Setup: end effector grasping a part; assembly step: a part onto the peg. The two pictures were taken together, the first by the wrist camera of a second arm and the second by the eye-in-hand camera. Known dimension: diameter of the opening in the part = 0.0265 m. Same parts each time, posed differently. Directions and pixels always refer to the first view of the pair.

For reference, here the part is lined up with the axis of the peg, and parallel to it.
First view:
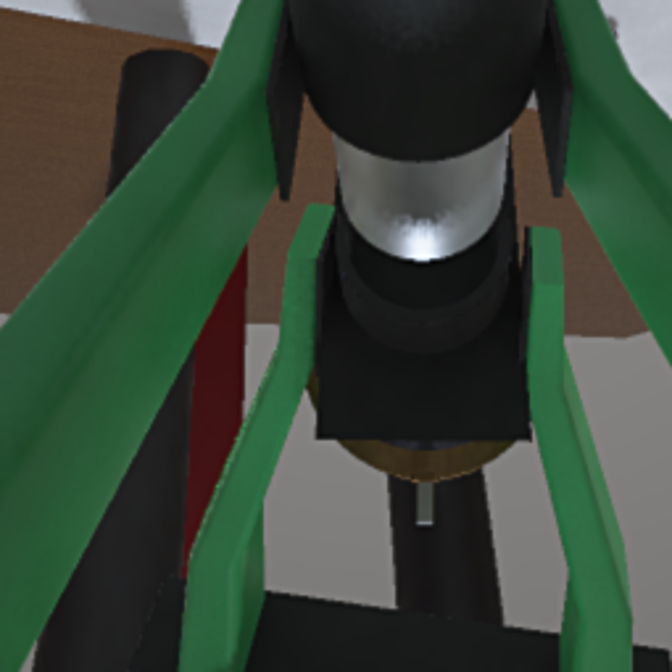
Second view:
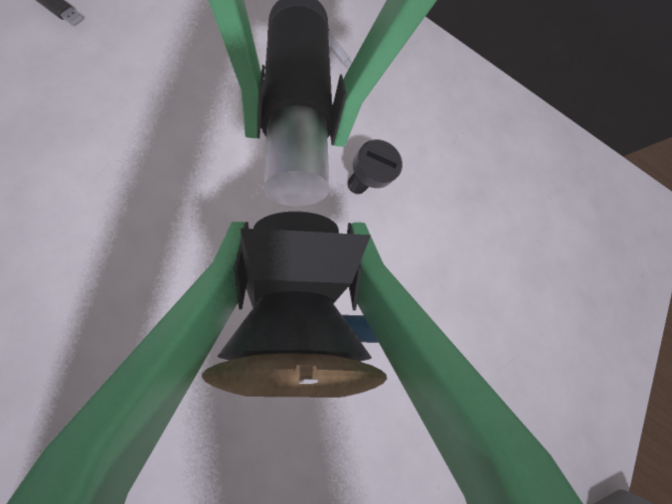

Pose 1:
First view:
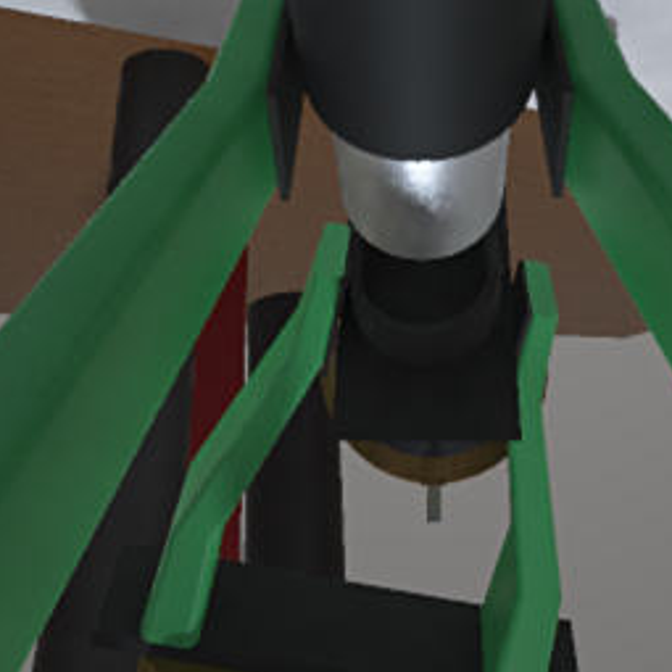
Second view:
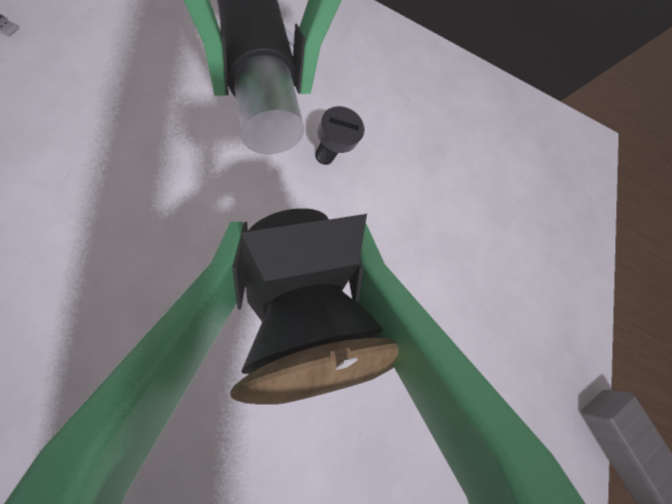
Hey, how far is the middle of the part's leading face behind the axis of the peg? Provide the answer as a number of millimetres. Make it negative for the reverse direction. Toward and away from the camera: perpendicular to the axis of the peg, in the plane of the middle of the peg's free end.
+6.5

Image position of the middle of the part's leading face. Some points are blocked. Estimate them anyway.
(423, 258)

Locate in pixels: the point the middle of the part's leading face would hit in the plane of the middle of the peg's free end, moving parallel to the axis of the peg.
(420, 147)

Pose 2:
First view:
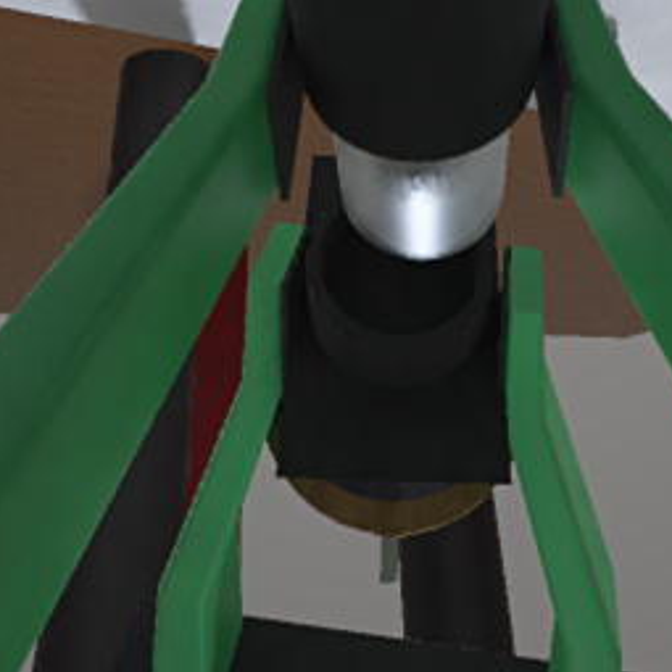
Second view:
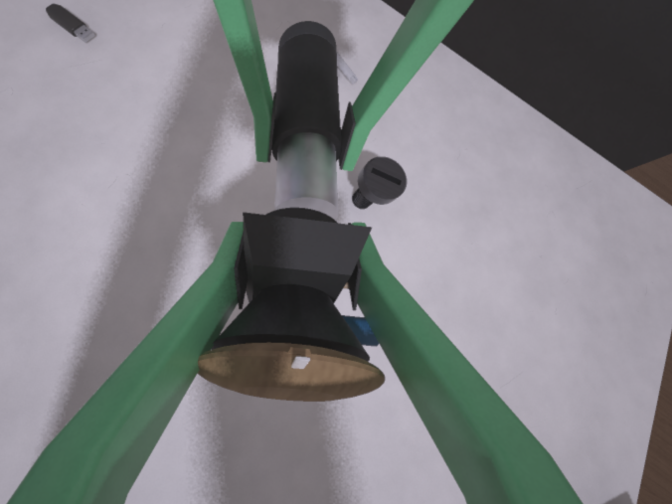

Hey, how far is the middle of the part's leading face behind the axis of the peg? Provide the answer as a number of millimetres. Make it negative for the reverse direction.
-6.7

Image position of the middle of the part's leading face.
(400, 255)

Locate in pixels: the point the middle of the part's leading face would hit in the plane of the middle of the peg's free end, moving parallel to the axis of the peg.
(398, 222)

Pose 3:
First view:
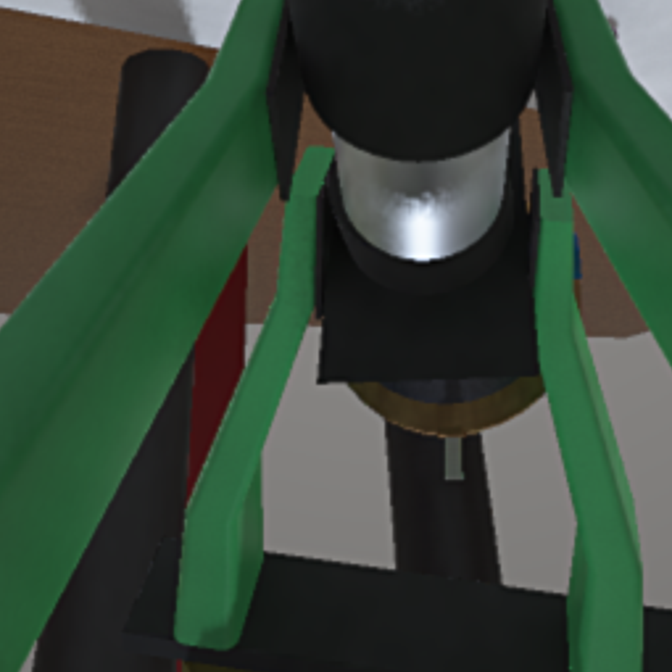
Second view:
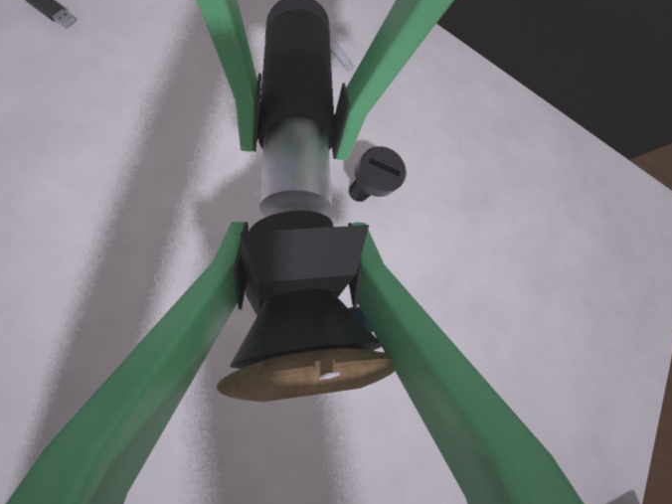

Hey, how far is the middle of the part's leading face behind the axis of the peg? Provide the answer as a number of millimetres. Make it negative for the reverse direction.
+5.6

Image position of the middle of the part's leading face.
(416, 170)

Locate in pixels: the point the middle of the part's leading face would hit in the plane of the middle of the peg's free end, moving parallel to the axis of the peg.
(416, 151)

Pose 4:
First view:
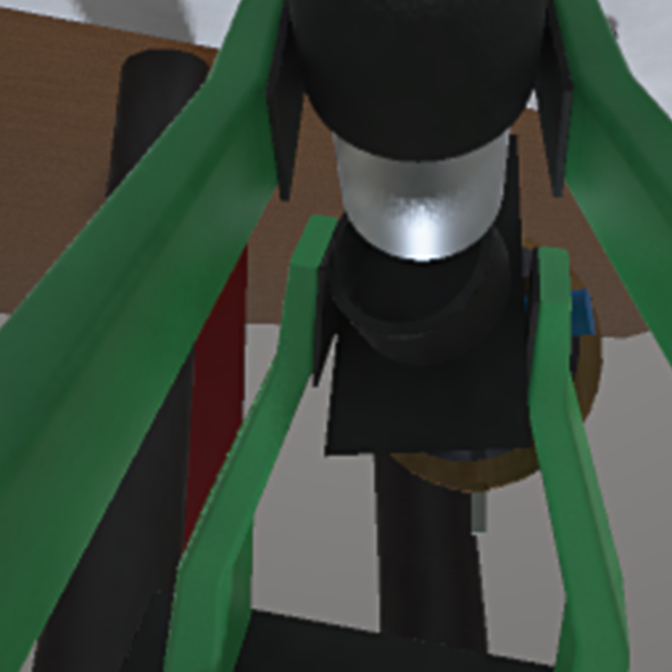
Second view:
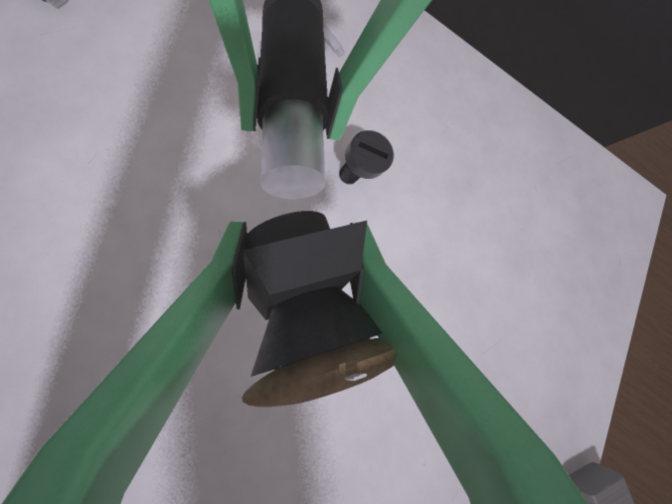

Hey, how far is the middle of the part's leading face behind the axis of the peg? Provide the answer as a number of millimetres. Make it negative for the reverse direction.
-0.7

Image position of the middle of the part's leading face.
(407, 247)

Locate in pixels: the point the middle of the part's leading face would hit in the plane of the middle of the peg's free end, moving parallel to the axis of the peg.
(404, 187)
